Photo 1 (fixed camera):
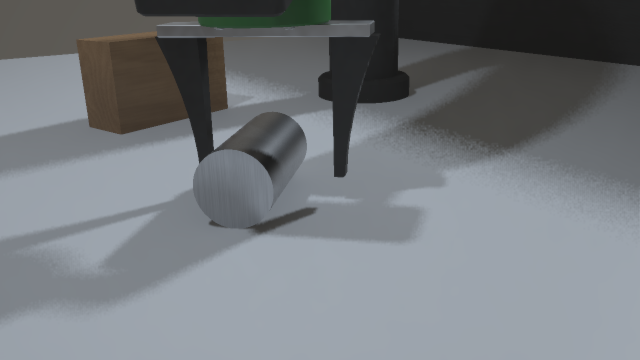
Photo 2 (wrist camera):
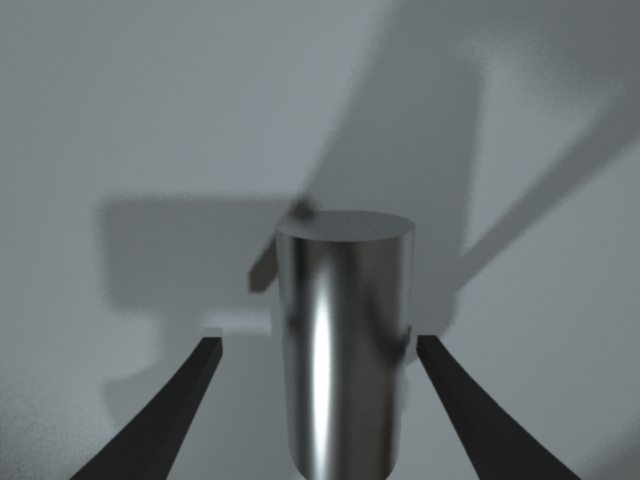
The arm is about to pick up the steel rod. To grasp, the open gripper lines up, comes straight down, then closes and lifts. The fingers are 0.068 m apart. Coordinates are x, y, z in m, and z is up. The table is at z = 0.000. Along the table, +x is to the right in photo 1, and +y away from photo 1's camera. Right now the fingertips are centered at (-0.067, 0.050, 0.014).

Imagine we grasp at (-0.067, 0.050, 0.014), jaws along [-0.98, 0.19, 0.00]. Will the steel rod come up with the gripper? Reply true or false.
true
